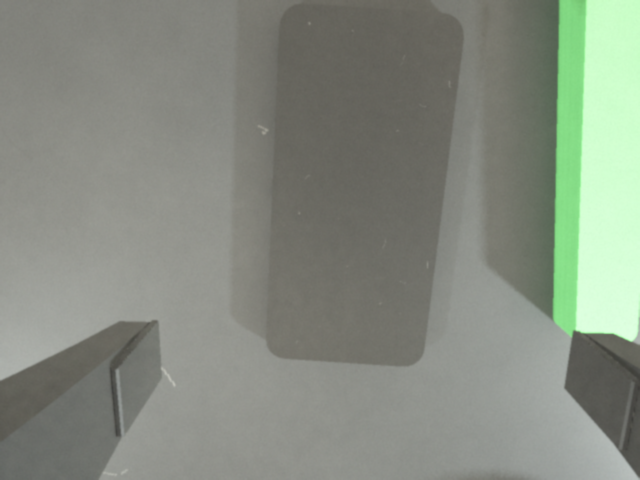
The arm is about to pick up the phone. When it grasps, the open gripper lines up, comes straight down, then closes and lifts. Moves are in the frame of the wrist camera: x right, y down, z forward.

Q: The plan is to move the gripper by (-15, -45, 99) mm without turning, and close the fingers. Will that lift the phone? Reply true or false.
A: false
